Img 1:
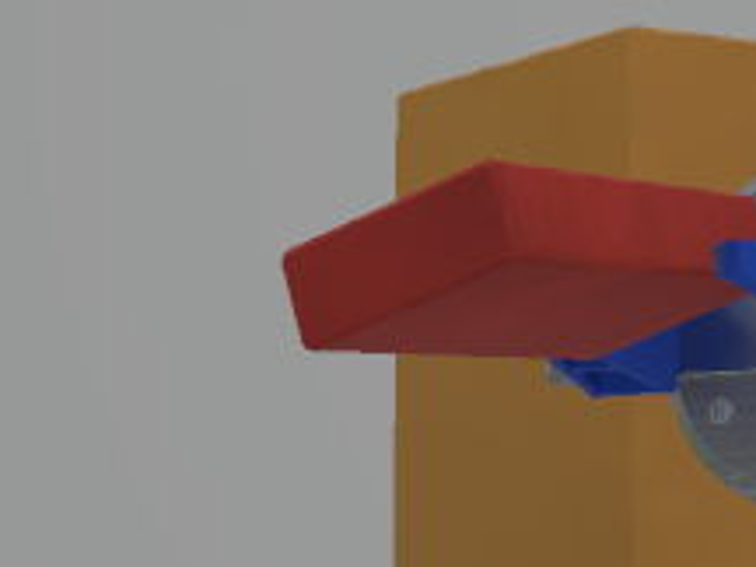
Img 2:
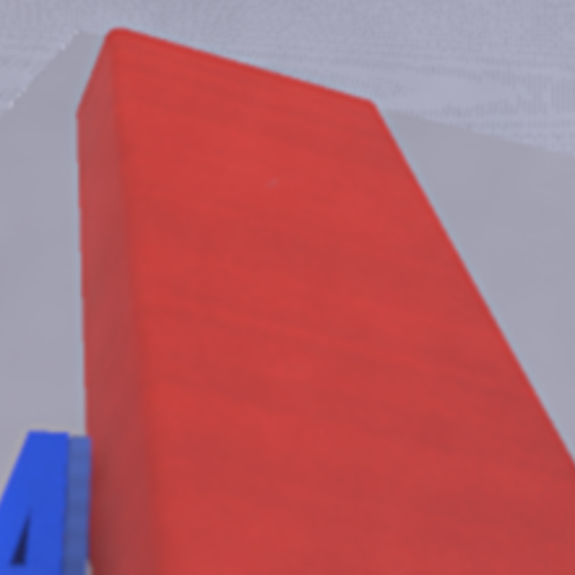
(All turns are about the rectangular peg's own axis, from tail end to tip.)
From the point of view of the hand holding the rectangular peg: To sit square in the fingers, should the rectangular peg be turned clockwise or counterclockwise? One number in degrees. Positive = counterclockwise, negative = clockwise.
17

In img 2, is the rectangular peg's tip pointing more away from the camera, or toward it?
away
